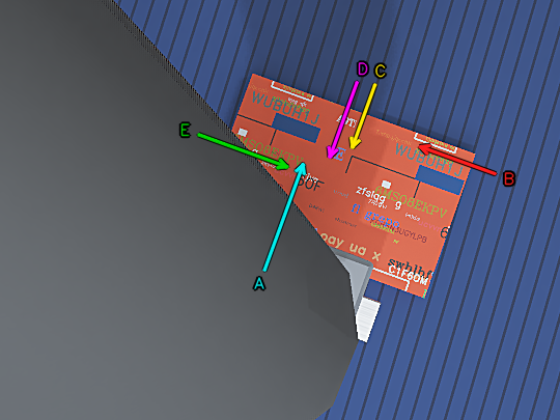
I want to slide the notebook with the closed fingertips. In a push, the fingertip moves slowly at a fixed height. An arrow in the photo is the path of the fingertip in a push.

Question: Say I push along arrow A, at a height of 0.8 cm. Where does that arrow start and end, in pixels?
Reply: From [264, 270] to [303, 164]

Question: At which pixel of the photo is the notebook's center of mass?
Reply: [337, 185]

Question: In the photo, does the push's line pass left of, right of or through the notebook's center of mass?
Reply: Left of it

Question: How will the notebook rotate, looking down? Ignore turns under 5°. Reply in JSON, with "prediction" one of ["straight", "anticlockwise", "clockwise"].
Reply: {"prediction": "clockwise"}
